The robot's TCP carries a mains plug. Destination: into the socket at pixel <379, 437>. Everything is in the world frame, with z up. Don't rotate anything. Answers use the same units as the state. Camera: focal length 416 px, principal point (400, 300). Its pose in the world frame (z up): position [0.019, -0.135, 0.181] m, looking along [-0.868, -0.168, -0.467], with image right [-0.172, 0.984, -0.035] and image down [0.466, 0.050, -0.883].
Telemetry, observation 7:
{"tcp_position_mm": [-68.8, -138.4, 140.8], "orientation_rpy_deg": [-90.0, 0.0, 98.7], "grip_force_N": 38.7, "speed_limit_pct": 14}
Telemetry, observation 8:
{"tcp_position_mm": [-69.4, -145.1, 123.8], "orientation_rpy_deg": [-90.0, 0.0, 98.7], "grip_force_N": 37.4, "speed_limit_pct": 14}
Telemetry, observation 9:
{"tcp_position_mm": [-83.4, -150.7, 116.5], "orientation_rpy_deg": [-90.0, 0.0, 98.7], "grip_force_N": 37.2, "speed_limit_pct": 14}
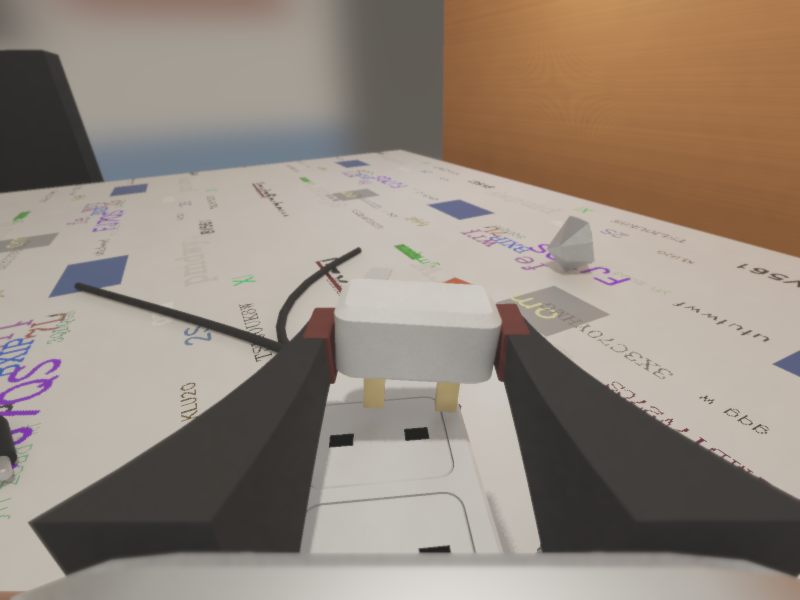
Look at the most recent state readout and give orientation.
[-90.0, 0.0, 98.7]
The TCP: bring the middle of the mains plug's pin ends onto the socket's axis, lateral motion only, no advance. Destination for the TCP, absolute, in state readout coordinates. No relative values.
[-72.6, -158.1, 116.5]
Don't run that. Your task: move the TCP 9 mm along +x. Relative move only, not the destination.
[9.0, 0.0, 0.0]
